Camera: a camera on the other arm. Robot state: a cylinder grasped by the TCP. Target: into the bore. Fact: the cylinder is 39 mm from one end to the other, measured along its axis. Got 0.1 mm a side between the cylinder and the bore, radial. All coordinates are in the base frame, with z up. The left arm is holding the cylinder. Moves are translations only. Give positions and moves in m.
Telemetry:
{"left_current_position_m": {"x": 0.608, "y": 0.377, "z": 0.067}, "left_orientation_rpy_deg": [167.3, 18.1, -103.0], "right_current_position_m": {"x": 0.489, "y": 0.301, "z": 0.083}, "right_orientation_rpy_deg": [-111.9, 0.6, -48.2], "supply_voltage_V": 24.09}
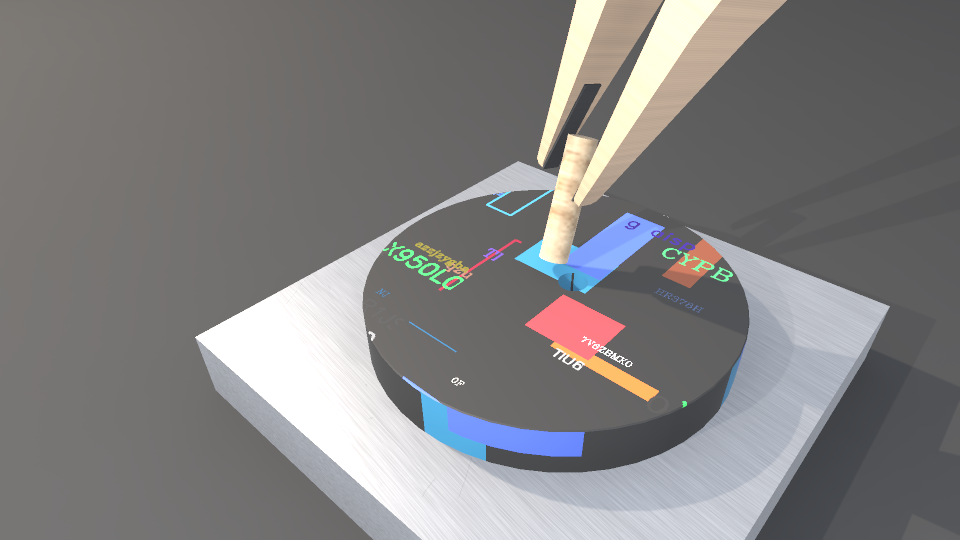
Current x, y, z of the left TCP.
{"x": 0.608, "y": 0.377, "z": 0.067}
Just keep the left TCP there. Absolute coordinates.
{"x": 0.608, "y": 0.377, "z": 0.067}
